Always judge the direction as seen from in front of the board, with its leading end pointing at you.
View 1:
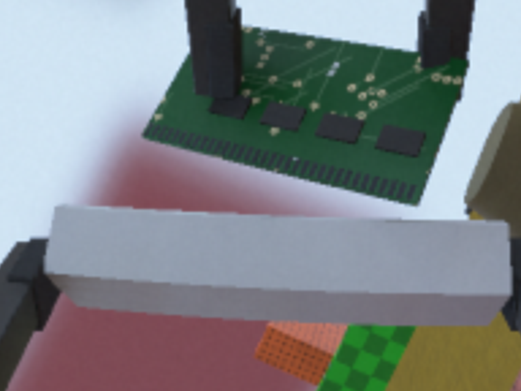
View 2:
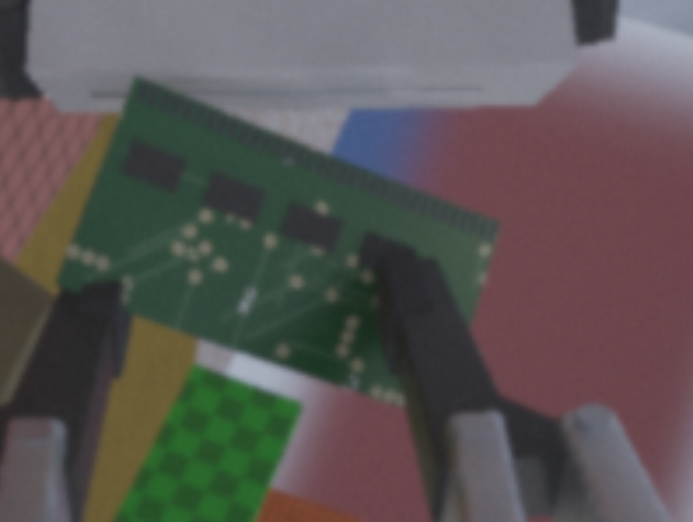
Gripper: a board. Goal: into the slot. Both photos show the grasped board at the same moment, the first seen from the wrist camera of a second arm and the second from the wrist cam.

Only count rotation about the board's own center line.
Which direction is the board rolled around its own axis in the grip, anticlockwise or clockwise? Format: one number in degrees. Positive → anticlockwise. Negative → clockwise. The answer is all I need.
16
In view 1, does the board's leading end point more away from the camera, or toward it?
Toward
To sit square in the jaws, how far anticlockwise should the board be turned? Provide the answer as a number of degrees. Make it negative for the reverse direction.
-16
